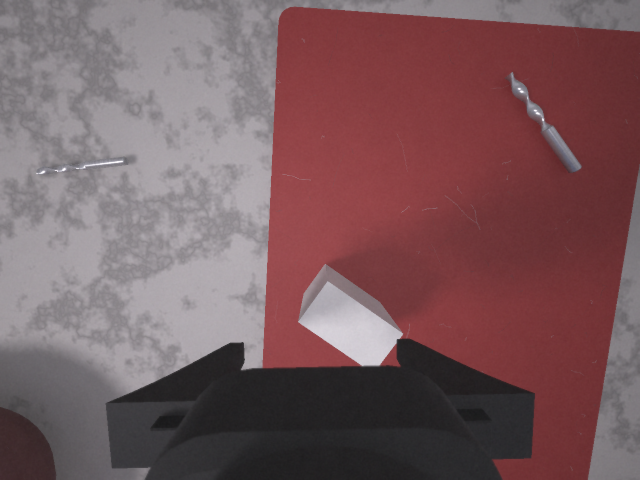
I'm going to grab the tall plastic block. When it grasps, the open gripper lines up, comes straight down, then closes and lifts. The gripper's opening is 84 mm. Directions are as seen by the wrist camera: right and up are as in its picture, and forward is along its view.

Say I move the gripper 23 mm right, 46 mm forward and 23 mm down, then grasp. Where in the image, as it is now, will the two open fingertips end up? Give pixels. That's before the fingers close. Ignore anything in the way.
(293, 355) and (408, 352)

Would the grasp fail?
Yes

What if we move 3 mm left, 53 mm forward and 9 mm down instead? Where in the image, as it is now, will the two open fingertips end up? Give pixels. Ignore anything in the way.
(261, 333) and (371, 330)

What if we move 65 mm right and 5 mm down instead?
(362, 361) and (513, 357)
